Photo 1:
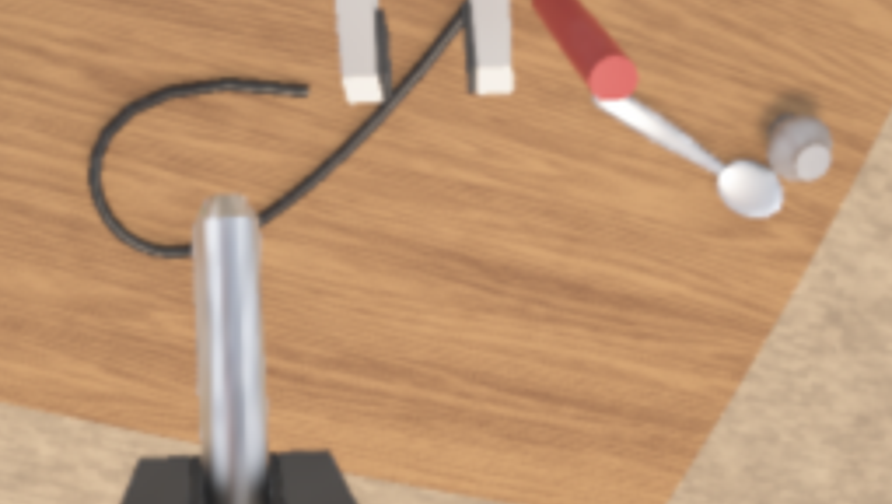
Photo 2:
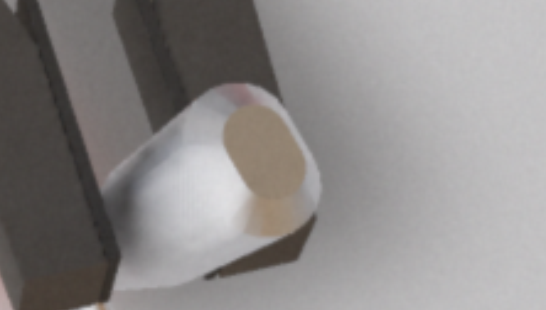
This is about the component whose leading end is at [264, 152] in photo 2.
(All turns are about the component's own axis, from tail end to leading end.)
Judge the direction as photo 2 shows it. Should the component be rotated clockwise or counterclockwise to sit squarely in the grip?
clockwise

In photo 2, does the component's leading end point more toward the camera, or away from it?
toward

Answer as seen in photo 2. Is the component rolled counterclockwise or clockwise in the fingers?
counterclockwise
